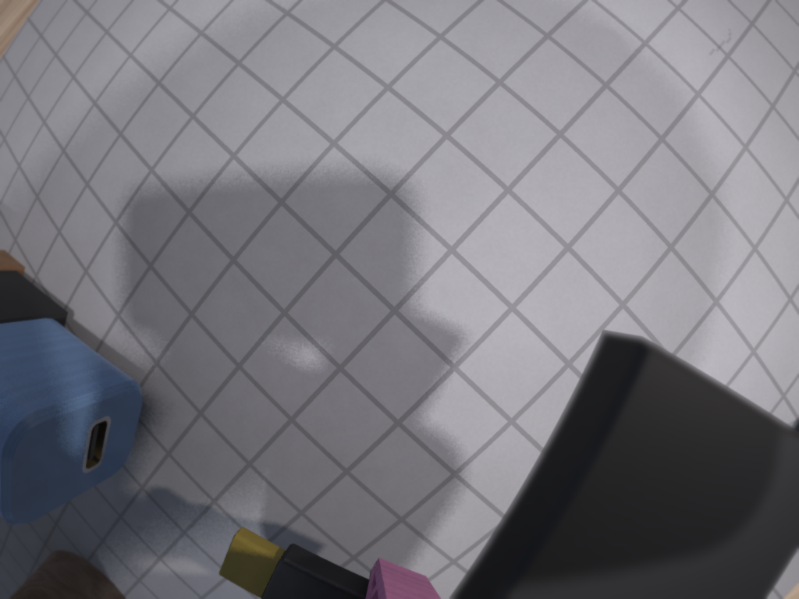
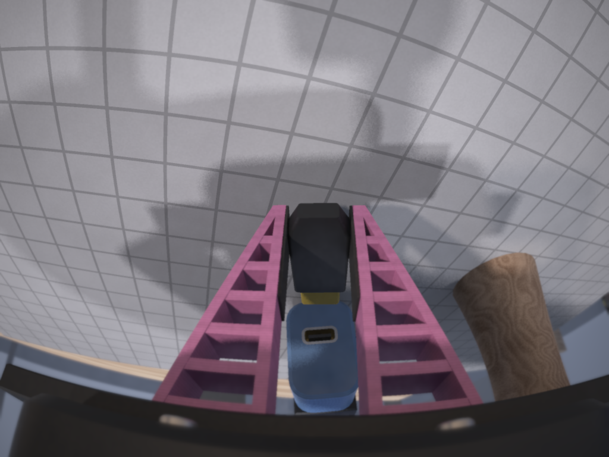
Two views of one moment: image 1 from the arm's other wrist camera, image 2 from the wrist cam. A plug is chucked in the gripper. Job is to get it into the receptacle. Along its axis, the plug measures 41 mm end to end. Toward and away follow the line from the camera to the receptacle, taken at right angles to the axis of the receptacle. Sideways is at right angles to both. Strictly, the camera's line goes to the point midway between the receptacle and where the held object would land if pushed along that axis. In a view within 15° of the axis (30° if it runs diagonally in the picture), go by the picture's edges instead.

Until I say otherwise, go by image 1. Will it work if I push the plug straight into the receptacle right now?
Not yet. Turn the plug 5° anticlockwise, as seen from its rear end. Shift the plug 2.4 mm toward the top of the picture and 2.0 mm further from the camera. Then guide it straight in.
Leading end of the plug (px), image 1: x=230, y=550
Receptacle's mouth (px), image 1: x=96, y=445
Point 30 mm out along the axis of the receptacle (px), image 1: x=201, y=520
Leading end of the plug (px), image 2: x=320, y=298
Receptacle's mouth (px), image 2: x=319, y=335
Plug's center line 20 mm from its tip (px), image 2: x=319, y=263
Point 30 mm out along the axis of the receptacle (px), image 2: x=318, y=302
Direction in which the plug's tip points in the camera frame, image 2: [0.05, 0.64, 0.76]
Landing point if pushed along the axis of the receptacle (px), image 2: x=321, y=341
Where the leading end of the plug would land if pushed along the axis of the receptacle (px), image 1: x=87, y=450
